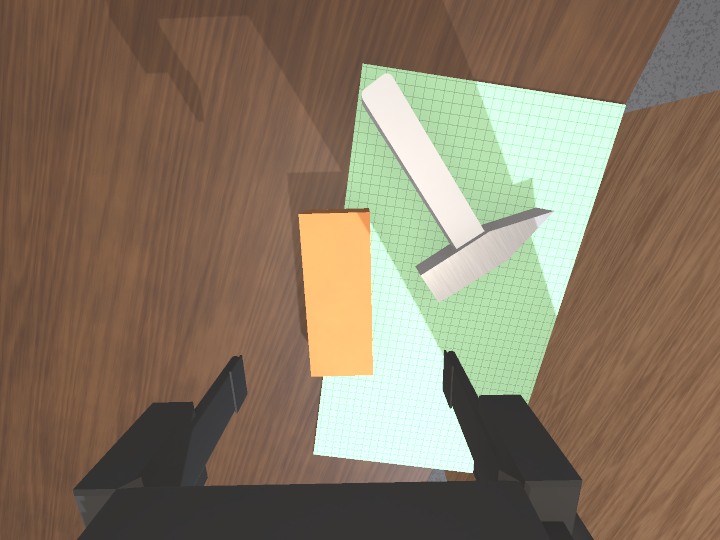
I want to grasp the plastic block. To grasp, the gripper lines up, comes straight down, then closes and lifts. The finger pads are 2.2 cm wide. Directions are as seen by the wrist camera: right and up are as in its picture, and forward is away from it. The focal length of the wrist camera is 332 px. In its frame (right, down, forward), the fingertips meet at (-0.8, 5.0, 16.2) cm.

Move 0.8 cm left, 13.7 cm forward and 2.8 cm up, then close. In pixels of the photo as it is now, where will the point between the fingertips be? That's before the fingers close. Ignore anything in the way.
(341, 294)

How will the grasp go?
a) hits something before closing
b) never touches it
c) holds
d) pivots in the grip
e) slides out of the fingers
c
